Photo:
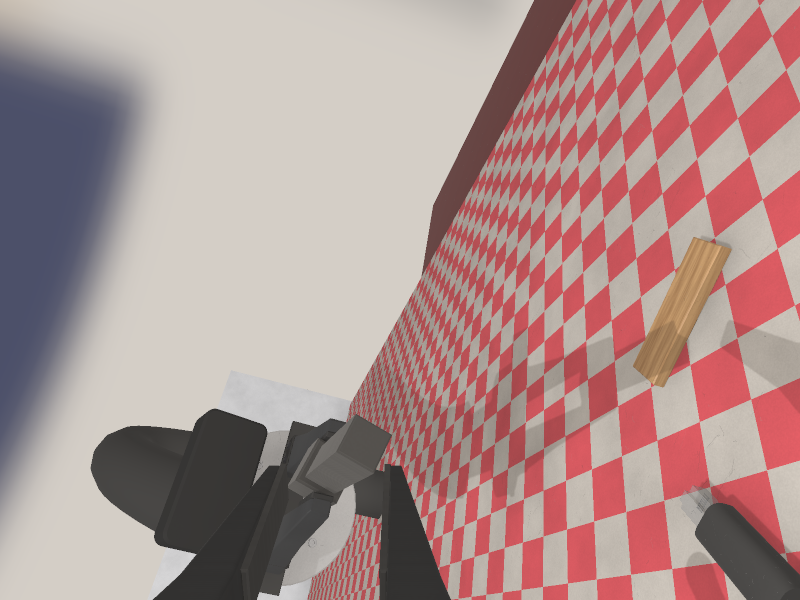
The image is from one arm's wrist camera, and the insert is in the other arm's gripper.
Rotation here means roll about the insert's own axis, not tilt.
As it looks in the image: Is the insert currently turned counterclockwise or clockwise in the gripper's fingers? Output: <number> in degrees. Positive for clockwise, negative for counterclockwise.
15
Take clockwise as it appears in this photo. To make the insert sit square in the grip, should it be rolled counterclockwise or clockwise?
Counterclockwise
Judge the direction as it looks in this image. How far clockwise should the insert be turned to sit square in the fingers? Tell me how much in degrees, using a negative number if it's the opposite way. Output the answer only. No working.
-15
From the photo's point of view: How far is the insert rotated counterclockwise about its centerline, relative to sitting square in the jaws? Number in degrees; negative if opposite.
-15
